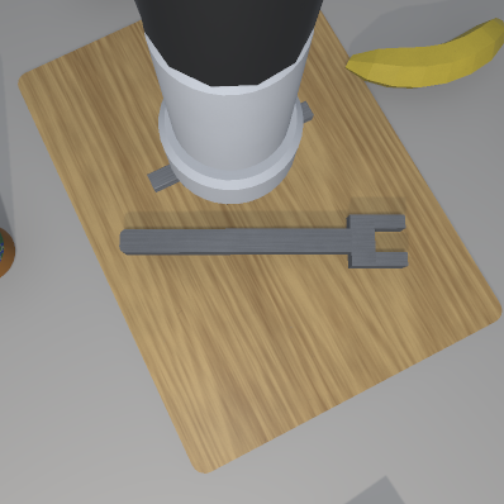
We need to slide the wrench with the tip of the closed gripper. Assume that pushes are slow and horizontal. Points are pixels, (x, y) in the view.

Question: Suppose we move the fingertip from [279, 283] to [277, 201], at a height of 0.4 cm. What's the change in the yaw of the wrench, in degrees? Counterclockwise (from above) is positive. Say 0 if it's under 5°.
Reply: 24
